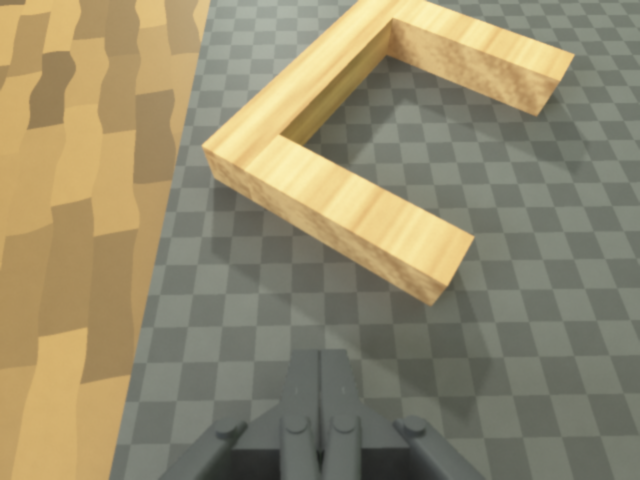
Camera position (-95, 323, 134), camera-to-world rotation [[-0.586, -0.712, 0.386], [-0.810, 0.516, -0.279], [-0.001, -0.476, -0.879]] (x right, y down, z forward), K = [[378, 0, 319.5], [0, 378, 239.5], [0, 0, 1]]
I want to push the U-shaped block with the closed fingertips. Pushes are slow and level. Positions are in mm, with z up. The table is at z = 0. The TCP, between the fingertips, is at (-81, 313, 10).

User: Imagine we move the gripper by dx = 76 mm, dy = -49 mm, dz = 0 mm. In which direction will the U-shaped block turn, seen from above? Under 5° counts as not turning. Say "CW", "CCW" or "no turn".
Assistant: CW
